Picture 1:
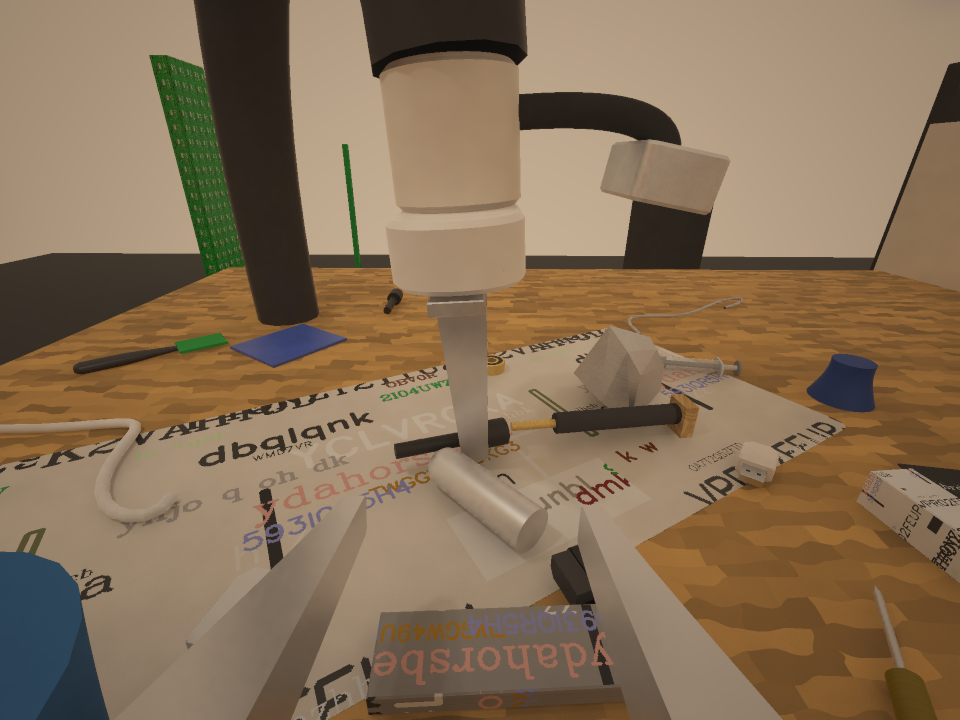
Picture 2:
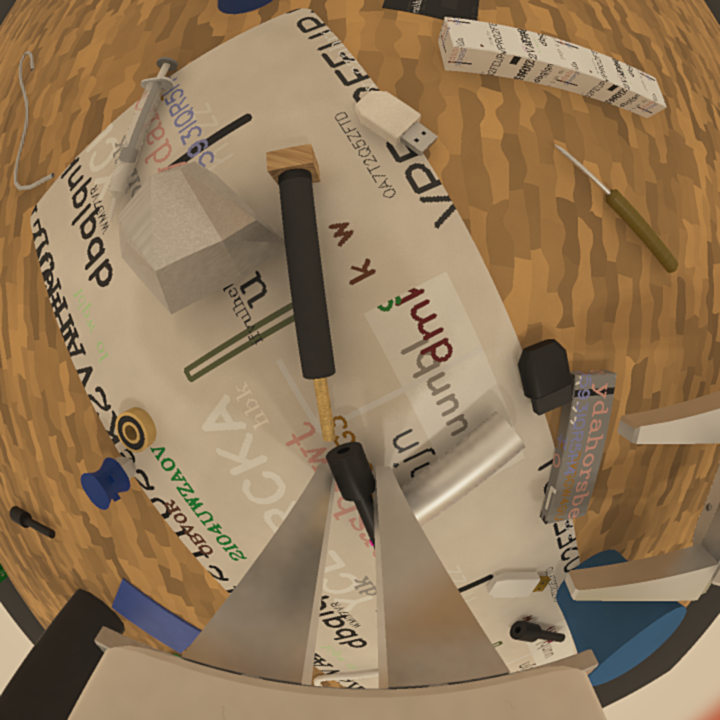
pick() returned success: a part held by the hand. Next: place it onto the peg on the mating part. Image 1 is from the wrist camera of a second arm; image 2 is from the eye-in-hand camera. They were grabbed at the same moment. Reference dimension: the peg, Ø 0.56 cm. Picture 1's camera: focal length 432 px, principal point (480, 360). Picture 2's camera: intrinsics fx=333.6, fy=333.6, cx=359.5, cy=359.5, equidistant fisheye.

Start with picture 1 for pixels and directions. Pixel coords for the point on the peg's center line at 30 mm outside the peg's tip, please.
(463, 430)
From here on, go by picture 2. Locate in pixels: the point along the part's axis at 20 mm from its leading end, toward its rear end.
(358, 488)
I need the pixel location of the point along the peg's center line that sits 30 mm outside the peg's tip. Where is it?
(339, 497)
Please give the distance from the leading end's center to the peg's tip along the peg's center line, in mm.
5.6
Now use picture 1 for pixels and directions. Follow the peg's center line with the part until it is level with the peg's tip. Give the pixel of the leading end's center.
(513, 429)
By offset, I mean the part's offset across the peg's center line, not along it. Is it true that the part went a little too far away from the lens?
No
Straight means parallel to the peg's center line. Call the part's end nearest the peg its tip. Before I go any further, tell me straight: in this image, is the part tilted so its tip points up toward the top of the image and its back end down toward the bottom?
Yes
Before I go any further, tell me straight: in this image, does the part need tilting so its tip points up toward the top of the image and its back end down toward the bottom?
No
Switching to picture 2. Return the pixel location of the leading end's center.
(343, 450)
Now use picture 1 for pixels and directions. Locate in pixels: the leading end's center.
(504, 430)
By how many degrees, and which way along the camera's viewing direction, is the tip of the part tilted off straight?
10° away from the camera
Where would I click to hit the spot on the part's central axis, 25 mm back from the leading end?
(465, 438)
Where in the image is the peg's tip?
(511, 426)
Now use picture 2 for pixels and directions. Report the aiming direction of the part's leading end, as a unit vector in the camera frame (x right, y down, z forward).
[-0.32, -0.94, -0.14]
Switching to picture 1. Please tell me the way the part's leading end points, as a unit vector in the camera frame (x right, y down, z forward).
[0.94, -0.12, 0.33]
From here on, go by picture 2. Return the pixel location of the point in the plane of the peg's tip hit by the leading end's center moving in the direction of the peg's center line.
(341, 438)
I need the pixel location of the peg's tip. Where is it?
(329, 438)
